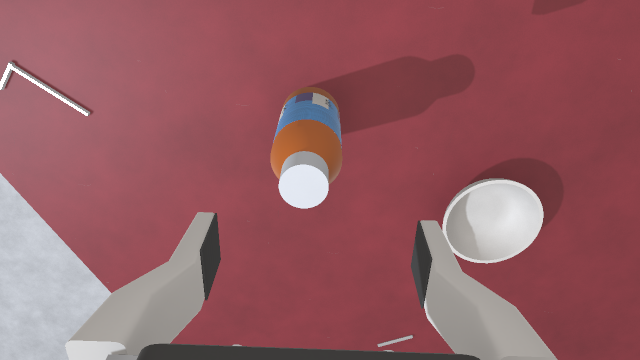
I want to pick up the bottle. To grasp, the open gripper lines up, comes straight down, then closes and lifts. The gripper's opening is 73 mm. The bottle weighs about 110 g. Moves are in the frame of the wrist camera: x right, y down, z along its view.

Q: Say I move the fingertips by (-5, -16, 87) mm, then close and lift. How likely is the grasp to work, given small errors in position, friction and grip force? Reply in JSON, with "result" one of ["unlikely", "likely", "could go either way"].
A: {"result": "could go either way"}
